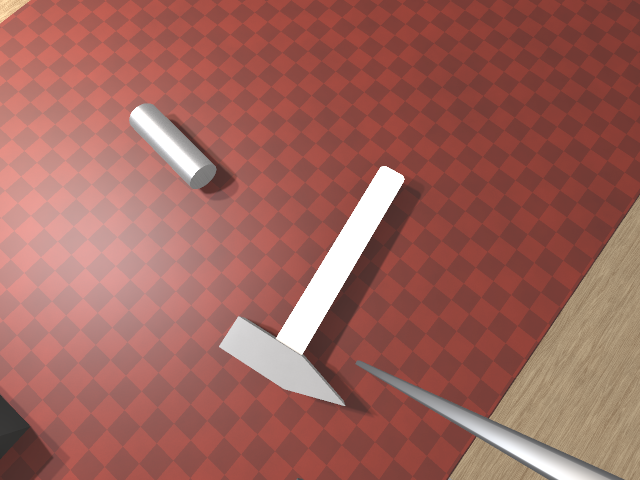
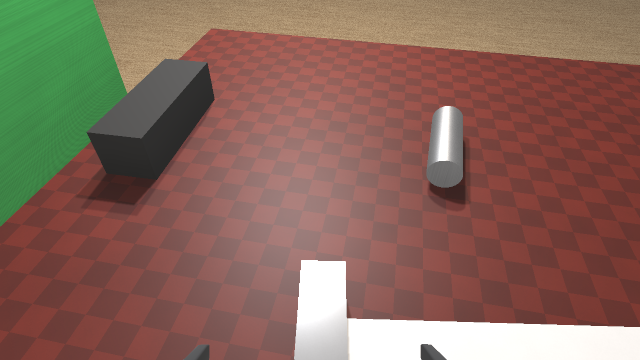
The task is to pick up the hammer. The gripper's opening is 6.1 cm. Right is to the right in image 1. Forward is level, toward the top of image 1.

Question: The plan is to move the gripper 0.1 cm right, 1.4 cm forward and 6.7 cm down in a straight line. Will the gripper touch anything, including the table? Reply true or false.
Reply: false
